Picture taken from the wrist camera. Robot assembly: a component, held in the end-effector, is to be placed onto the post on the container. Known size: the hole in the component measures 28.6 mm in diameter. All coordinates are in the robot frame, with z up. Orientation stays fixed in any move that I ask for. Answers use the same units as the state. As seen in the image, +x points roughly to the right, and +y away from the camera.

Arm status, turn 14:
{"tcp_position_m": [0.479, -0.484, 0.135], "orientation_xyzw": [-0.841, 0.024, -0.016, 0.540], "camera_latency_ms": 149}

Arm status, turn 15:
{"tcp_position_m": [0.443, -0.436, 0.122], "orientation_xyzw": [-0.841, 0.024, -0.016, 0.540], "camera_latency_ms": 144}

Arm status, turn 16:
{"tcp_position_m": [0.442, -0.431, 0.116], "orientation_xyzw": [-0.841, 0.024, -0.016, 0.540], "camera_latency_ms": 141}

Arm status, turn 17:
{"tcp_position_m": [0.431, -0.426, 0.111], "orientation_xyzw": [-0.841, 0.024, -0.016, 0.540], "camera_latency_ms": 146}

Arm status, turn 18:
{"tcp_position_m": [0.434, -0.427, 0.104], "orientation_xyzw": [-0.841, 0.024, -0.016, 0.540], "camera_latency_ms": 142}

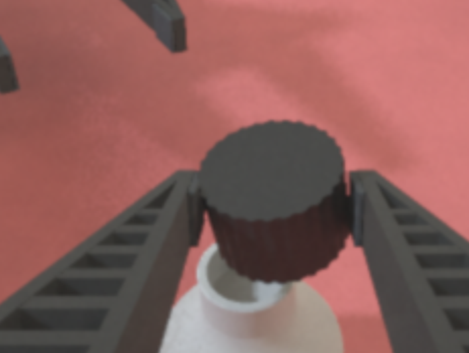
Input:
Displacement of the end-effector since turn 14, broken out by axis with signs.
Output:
[-0.045, 0.057, -0.031]

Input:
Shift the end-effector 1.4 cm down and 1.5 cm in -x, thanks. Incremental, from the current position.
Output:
[-0.015, 0.000, -0.014]

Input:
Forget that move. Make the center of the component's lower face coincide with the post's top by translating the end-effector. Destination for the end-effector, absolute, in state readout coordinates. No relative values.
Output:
[0.425, -0.426, 0.087]
